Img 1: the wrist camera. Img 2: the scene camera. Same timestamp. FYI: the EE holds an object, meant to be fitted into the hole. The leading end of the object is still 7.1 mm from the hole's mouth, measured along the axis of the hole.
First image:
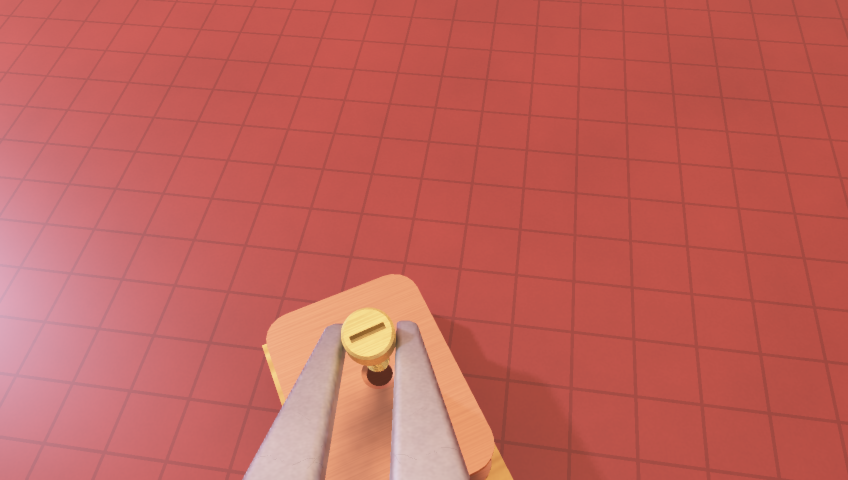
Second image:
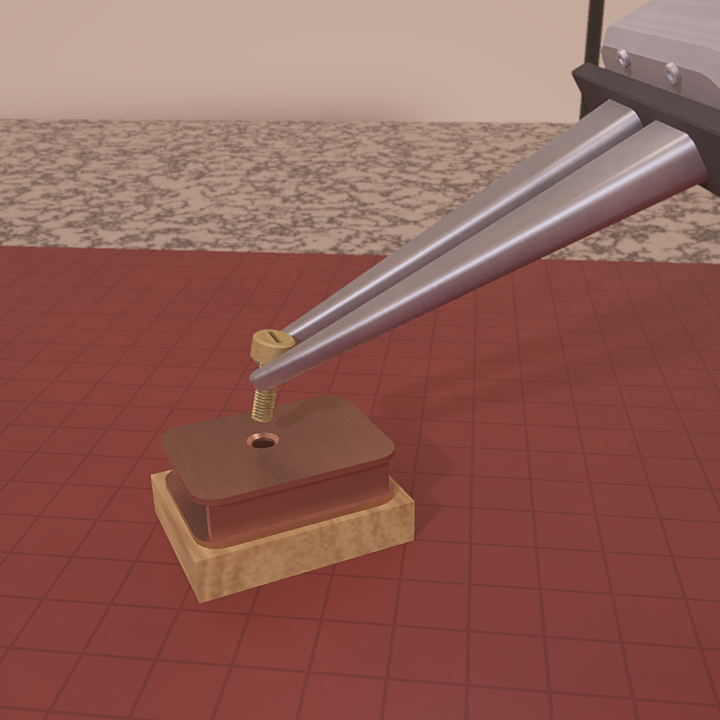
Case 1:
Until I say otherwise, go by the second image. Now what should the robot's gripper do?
Tilt the object's tail end 11° left, pivoting on its lower end. Then slide it straight in.
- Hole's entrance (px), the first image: (379, 372)
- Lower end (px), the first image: (377, 360)
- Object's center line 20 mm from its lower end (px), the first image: (369, 338)
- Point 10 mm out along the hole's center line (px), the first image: (375, 354)
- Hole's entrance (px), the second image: (262, 440)
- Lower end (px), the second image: (261, 417)
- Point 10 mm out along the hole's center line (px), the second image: (260, 408)
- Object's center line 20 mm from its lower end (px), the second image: (272, 352)
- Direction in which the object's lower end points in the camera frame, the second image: [-0.18, 0.90, 0.39]
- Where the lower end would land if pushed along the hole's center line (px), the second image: (263, 439)
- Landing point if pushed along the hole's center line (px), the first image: (380, 372)
